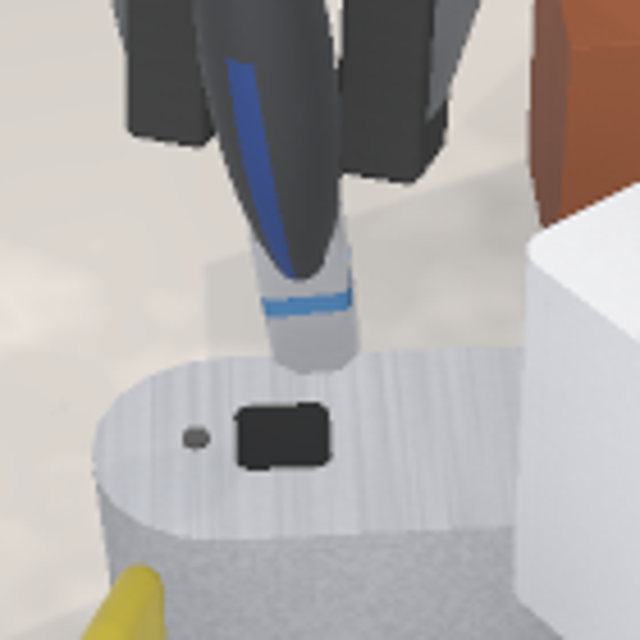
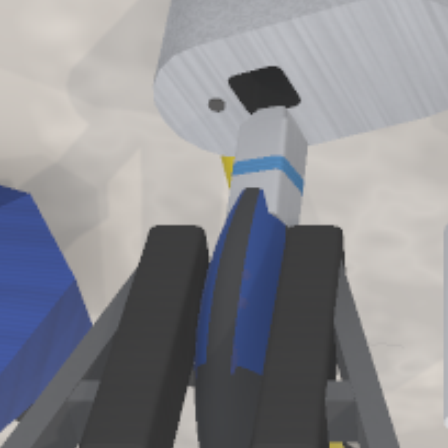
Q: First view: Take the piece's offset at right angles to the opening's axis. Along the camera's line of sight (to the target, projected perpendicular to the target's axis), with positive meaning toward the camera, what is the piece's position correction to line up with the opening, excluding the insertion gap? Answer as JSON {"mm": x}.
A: {"mm": 1.6}

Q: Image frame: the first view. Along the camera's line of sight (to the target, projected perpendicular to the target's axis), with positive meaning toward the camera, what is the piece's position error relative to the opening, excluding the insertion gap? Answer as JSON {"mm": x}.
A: {"mm": -1.6}

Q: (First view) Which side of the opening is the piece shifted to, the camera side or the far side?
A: The far side, 1.6 mm.

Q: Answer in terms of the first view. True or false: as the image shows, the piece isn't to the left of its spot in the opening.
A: True

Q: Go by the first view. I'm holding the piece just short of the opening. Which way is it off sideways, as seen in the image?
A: Right.

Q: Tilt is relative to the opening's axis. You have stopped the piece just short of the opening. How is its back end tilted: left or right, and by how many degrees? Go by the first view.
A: Left, 5°

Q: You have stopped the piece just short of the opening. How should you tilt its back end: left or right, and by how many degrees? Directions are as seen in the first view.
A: Right, 5°

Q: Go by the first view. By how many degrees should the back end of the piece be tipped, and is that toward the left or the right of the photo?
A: 5°, toward the right.

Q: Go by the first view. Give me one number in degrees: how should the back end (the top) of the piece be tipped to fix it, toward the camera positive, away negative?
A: -8°

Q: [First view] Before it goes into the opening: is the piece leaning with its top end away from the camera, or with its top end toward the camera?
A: toward

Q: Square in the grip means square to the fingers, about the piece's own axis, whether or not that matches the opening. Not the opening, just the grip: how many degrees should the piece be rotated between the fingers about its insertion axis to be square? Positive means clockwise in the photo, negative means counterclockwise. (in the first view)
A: 19°
